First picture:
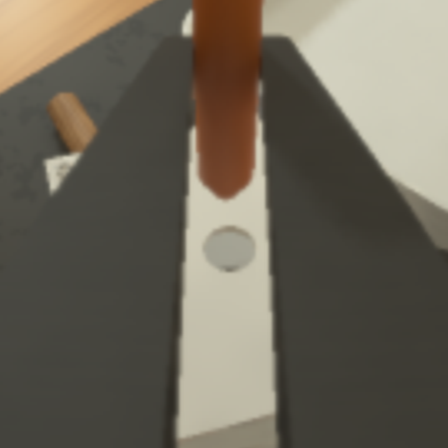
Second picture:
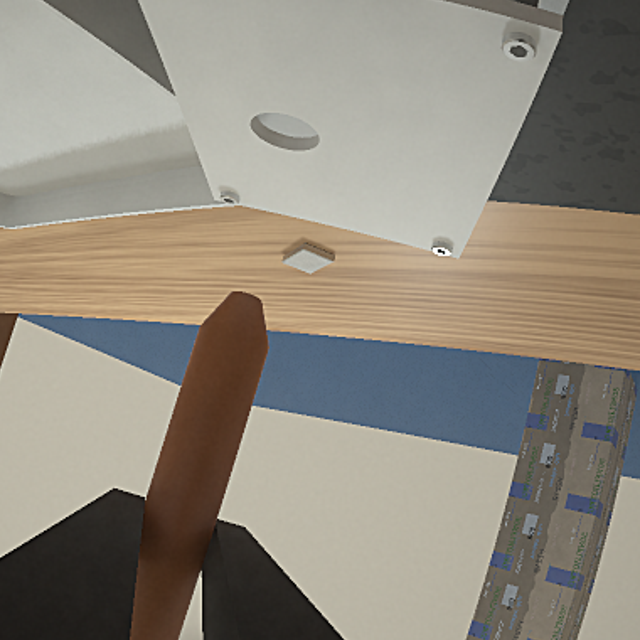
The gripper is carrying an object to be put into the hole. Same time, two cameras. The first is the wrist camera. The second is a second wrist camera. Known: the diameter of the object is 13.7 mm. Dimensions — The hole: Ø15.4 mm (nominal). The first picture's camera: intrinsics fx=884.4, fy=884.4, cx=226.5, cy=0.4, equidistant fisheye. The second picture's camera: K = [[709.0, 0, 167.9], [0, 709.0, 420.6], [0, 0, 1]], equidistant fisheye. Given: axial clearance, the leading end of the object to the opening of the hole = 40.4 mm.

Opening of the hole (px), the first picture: [229, 248]
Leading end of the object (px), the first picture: [225, 190]
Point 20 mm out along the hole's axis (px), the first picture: [229, 210]
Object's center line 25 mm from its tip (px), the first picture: [226, 126]
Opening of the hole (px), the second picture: [284, 132]
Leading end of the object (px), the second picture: [246, 297]
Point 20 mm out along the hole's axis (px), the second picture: [261, 212]
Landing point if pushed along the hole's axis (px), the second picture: [297, 119]
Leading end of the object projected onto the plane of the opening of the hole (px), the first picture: [225, 270]

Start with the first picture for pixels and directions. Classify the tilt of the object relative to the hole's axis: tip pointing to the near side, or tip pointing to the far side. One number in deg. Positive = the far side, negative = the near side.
0

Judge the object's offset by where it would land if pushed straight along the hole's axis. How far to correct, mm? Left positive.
-1.1 mm

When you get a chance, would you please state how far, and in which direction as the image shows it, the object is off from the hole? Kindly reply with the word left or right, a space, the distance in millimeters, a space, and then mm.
left 1.1 mm

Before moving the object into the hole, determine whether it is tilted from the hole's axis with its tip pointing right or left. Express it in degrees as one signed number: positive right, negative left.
0

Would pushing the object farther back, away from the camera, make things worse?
No

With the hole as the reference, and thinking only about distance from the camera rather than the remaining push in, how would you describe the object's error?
Closer to the camera than the target
